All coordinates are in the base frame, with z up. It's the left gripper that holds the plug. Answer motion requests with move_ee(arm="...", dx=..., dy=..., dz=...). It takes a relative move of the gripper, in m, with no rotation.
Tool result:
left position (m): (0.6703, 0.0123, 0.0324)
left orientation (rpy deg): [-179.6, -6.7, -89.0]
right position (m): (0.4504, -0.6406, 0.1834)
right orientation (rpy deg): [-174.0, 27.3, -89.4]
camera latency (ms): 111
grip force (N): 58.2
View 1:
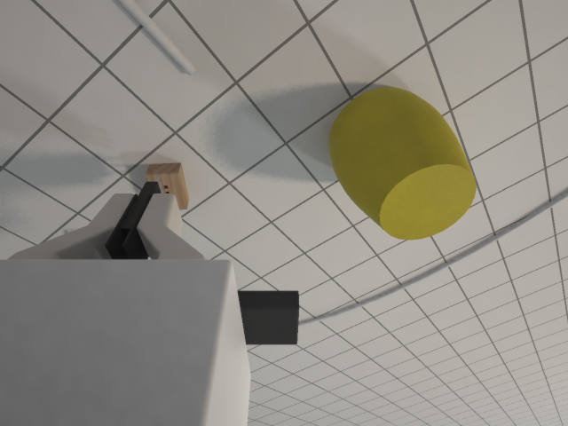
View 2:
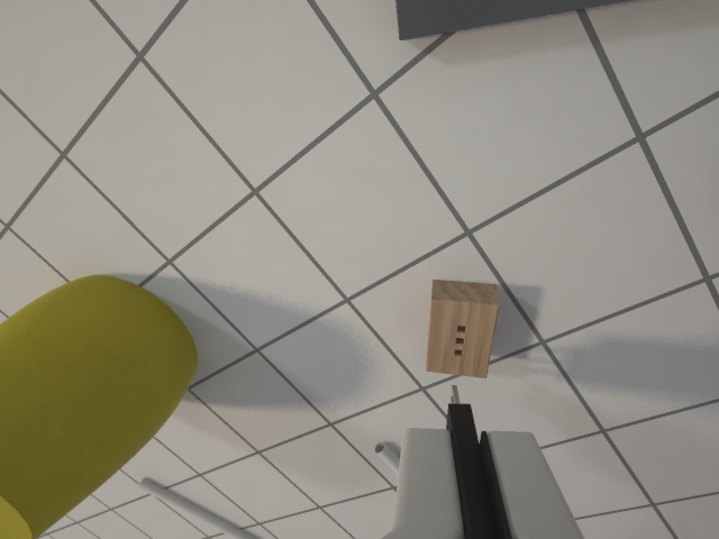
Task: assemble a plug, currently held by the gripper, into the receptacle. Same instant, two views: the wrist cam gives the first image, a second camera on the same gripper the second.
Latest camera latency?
111 ms

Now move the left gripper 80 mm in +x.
move_ee(arm="left", dx=0.0800, dy=0.0000, dz=0.0000)
